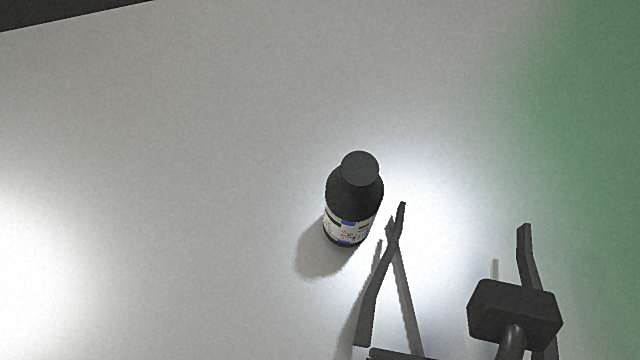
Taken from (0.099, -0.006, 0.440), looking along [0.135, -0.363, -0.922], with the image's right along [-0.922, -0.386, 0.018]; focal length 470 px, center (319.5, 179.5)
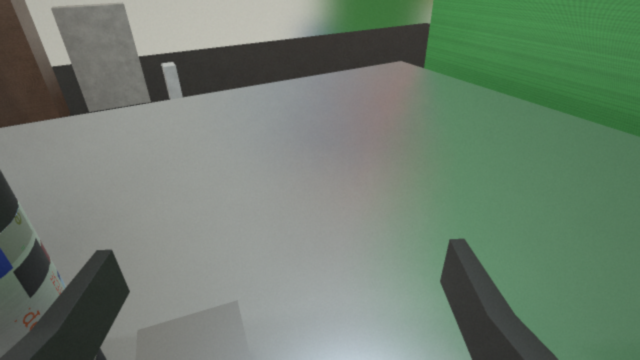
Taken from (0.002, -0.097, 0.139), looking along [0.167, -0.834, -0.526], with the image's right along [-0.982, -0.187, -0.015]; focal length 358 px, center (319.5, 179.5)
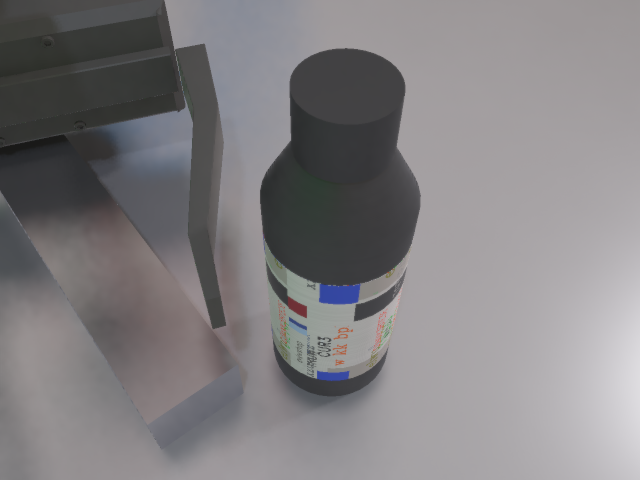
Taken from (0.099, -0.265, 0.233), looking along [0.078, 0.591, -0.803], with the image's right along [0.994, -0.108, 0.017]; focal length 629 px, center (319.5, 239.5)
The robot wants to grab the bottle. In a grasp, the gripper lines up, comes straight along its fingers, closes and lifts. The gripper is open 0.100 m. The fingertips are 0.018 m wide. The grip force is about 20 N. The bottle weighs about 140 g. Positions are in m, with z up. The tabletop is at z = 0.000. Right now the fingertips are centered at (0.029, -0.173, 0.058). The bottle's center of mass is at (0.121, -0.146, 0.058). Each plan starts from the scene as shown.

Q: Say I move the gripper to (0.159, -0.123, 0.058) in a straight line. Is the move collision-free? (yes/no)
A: no

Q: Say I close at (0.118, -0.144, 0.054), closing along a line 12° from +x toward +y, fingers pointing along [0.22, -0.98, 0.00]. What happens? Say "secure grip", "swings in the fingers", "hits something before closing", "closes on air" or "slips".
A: secure grip

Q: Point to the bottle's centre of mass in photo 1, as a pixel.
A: (351, 204)

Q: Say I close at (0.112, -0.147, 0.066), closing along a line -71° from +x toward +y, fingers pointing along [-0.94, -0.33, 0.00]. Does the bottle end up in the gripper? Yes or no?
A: Yes

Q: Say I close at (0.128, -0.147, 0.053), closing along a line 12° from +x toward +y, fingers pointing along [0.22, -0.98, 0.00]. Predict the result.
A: It's held firmly, and lifts cleanly.

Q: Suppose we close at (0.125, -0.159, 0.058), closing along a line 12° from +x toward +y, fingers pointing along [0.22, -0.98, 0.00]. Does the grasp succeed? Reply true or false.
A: true

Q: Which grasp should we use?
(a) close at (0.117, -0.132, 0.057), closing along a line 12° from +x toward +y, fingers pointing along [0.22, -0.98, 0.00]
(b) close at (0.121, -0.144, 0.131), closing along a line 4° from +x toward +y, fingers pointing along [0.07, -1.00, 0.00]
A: (b)
